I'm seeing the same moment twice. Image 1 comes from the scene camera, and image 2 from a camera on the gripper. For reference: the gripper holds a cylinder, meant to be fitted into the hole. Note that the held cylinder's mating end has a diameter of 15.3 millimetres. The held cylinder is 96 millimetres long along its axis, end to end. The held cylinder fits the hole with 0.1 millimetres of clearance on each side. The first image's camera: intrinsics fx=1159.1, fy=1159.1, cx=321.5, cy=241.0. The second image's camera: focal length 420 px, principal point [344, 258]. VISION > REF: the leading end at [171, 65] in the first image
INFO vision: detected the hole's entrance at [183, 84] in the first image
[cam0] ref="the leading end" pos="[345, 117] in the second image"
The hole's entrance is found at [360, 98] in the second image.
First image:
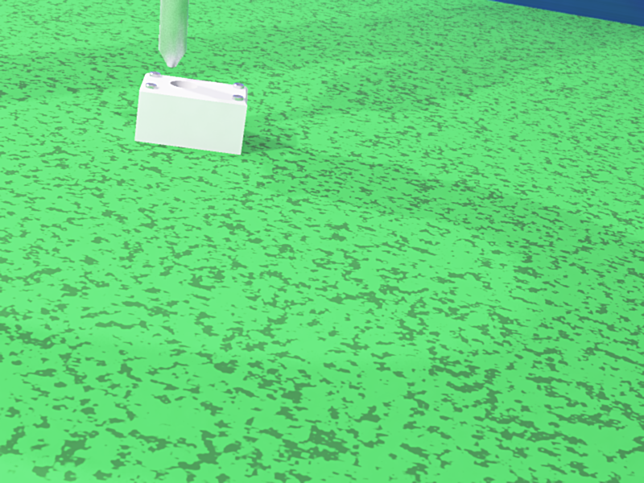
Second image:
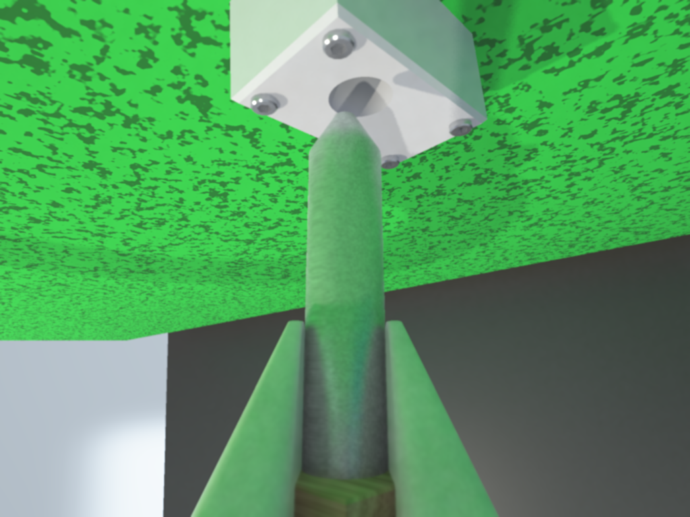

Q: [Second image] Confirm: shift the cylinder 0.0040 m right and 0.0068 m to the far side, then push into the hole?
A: Not yet. Swing the cylinder's tail end 4.3 deg right, pivoting on its leading end. Then make that move, and guide it straight in.
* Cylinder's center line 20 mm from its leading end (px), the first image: [173, 30]
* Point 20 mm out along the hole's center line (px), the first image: [187, 49]
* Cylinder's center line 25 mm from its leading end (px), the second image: [345, 225]
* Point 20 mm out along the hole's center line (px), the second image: [368, 174]
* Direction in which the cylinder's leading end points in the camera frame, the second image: [0.00, -0.97, 0.25]
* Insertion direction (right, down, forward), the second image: [-0.08, -0.97, 0.25]
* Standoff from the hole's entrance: 0.0091 m
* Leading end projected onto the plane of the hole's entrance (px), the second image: [341, 81]
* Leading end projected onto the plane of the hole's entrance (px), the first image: [170, 81]

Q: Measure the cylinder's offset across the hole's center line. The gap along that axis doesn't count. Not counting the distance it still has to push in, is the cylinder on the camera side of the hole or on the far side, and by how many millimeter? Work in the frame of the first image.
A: On the far side, 1.7 mm.

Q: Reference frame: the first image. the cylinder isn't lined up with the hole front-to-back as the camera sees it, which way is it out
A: back, away from the camera
